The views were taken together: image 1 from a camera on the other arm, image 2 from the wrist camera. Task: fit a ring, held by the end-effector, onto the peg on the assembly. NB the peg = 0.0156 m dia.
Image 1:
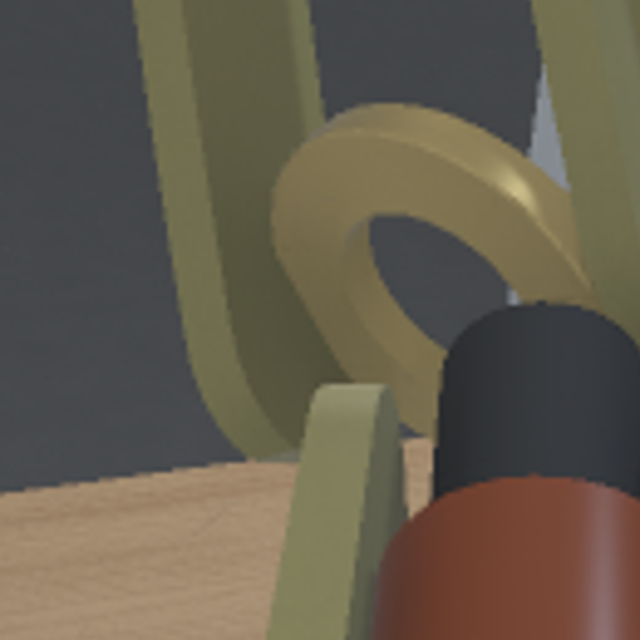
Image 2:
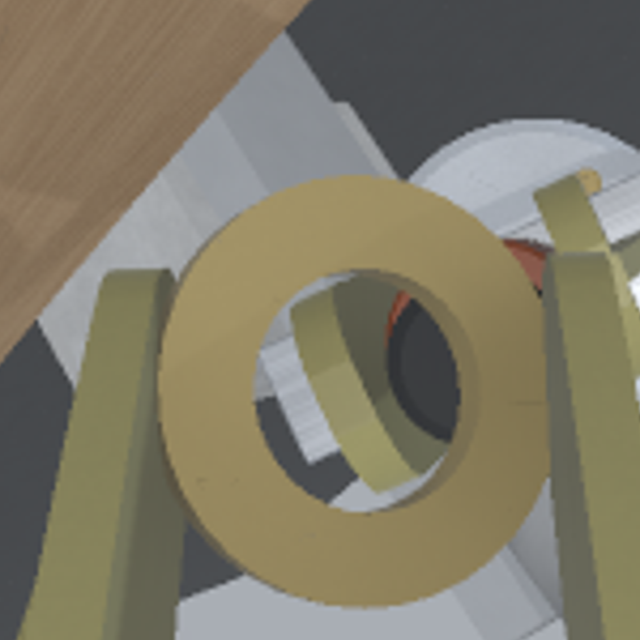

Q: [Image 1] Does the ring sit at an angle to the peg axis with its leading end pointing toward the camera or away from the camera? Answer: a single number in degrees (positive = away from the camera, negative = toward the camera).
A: 9
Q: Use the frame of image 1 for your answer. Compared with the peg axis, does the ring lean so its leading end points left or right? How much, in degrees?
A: Left, 31 deg
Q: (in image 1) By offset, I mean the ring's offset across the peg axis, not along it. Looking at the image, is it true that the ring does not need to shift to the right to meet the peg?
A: No
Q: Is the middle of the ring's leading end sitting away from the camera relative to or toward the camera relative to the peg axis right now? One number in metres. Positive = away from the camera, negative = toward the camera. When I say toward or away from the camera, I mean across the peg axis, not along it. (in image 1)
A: 0.0031
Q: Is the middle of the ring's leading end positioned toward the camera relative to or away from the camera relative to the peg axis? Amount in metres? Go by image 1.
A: Away, 0.0031 m
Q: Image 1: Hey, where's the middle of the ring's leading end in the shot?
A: (437, 312)
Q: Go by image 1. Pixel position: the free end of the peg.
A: (545, 370)
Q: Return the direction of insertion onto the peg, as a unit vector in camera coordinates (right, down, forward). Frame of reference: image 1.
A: [0.03, 0.66, -0.75]
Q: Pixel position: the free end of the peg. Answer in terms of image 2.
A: (471, 361)
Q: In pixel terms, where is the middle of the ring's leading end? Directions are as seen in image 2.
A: (352, 393)
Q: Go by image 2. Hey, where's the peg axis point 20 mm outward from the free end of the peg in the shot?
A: (450, 383)
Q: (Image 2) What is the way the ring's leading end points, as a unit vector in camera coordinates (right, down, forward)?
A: [-0.43, 0.13, 0.89]
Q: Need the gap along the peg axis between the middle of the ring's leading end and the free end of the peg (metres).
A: 0.0100 m
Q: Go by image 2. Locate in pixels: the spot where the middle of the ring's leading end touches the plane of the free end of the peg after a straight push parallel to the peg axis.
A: (370, 381)
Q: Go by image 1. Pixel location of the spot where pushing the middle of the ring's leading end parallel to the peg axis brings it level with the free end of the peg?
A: (429, 394)
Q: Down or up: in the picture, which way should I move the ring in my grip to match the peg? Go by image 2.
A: up
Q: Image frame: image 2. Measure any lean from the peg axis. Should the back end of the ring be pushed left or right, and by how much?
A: Left, 30°
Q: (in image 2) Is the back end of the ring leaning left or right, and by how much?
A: Right, 30°
